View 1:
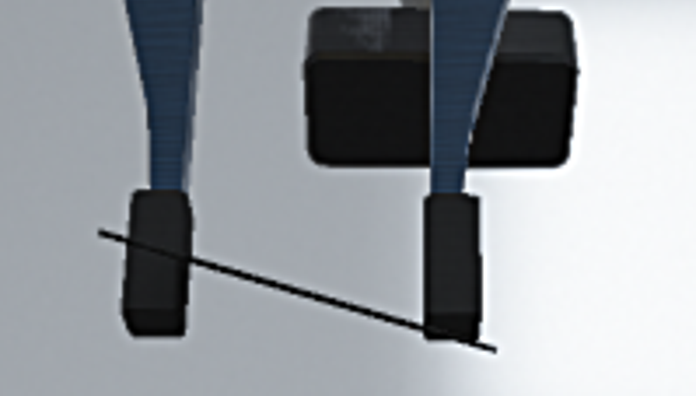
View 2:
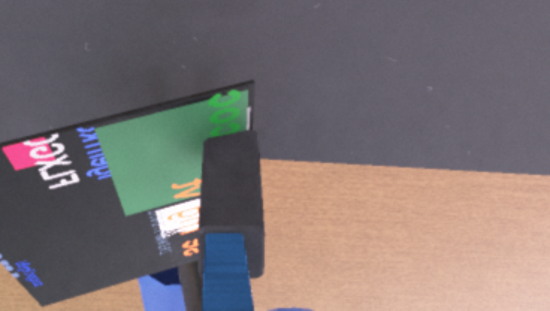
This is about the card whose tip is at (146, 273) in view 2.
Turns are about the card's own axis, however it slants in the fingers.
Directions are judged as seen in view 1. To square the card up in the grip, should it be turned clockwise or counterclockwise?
counterclockwise
